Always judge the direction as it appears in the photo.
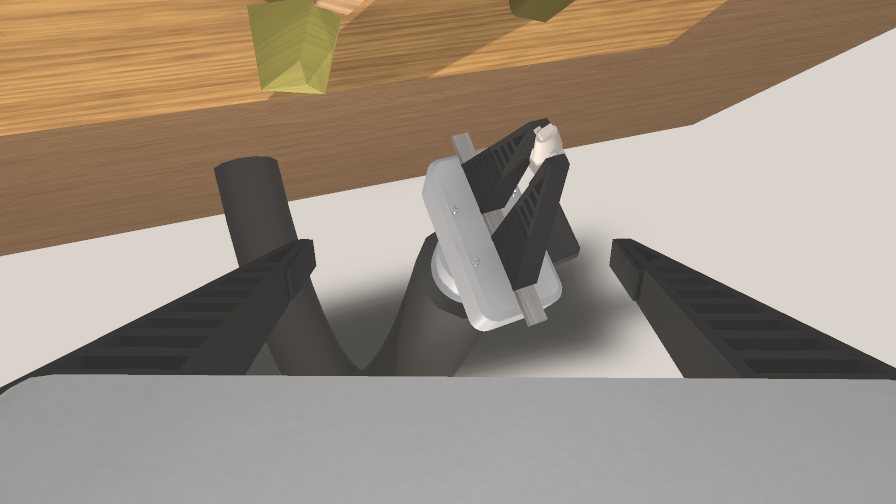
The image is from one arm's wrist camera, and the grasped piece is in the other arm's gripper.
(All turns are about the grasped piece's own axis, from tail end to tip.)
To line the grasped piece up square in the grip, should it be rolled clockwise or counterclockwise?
Clockwise
